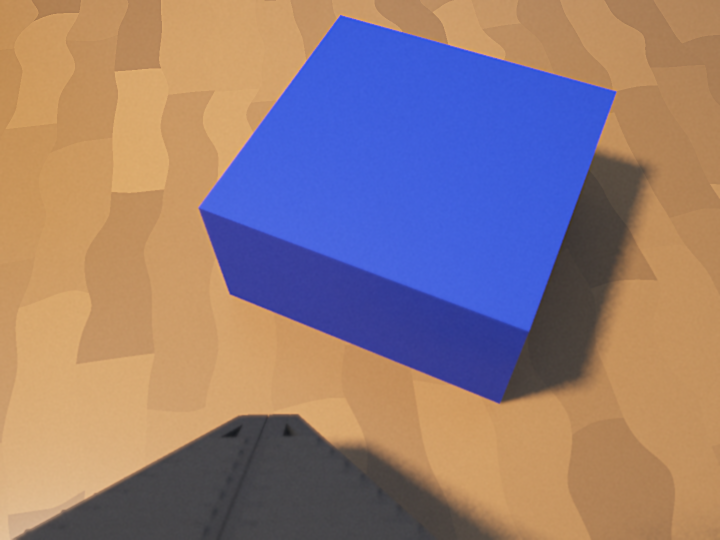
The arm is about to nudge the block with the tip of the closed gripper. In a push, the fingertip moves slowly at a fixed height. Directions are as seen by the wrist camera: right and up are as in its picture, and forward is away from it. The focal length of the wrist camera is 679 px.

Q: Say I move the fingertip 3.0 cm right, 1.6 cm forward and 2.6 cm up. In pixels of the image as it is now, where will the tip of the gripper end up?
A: [450, 287]

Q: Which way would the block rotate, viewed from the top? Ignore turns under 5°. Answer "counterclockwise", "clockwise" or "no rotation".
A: counterclockwise

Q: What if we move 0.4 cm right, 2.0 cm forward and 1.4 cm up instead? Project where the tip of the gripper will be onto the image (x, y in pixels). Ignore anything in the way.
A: [308, 349]

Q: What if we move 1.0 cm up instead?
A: [271, 390]

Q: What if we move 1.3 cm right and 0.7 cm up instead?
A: [354, 406]

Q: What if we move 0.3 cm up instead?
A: [271, 434]
